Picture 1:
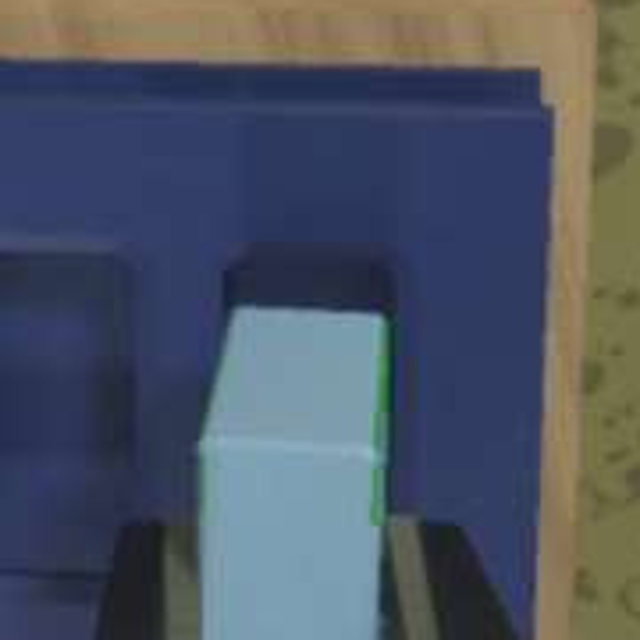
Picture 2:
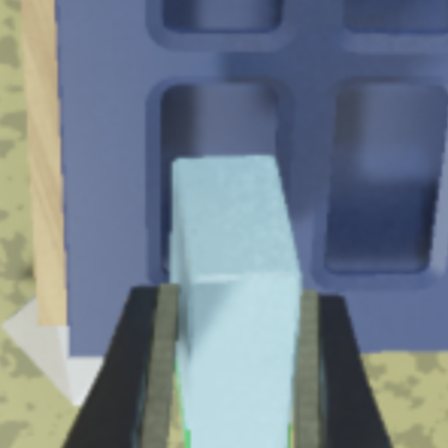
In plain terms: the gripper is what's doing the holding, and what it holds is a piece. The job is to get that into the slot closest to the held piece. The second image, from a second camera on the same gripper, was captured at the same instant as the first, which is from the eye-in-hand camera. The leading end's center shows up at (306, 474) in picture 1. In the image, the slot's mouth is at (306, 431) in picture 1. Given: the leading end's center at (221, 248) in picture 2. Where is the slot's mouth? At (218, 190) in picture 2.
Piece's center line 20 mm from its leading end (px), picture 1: (285, 628)
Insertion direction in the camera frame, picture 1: [0.09, -0.22, 0.97]
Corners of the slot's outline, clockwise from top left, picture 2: (161, 89), (280, 89), (269, 281), (160, 283)
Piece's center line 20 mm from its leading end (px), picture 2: (241, 370)
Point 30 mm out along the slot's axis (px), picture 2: (231, 368)
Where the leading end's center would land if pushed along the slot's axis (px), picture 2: (217, 199)
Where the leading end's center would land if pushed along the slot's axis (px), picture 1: (307, 416)

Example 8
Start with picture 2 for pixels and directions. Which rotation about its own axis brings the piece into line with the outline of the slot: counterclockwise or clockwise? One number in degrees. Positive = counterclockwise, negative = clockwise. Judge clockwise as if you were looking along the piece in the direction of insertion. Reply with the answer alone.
0

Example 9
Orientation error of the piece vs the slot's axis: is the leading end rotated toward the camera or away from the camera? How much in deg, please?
0°

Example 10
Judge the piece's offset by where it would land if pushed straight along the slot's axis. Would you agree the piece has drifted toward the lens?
No

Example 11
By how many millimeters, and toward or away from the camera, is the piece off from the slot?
1 mm away from the camera.

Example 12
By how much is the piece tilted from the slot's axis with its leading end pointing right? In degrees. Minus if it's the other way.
-3

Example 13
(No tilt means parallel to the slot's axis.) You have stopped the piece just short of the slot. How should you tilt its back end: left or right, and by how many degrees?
Left, 3°

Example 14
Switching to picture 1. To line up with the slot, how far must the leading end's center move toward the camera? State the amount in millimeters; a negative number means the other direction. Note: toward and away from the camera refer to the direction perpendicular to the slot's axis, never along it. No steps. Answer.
-1

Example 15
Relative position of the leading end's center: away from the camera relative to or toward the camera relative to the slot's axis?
Toward

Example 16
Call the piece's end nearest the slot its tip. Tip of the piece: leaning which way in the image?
Right

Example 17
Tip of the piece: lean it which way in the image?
Left
